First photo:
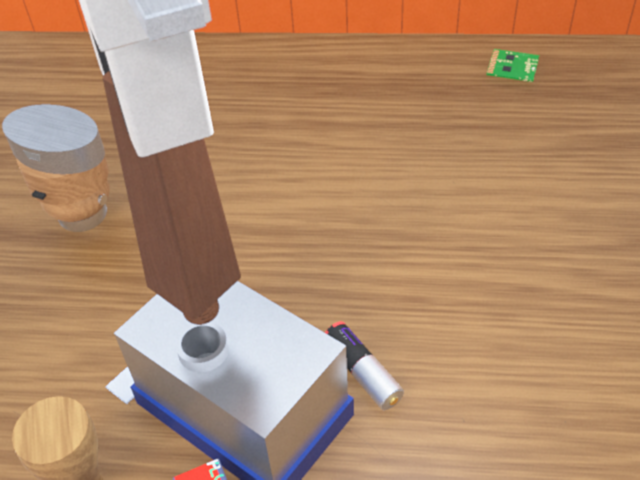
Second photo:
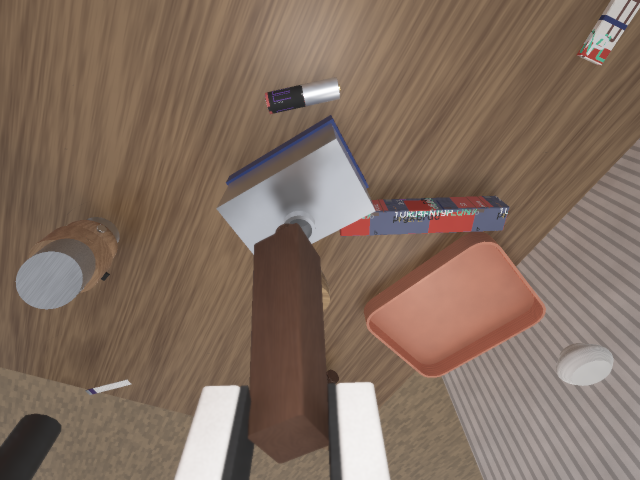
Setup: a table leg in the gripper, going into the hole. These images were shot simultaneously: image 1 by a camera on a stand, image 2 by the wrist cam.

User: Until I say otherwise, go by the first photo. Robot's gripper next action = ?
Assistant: Swing the table leg's tail end 3° away from the viewer, pivoting on its leading end. Shift the table leg 4 mm to the left and 7 mm toward the viewer. Then guide it straight in.
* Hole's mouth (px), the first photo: [200, 341]
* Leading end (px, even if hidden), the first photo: [201, 310]
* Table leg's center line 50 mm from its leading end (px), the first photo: [182, 234]
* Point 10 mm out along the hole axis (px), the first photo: [197, 327]
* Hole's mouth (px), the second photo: [299, 230]
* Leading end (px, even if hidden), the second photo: [287, 234]
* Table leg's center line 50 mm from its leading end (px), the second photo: [288, 283]
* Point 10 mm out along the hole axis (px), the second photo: [298, 238]
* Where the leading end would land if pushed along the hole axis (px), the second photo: [288, 225]
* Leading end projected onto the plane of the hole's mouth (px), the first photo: [205, 326]
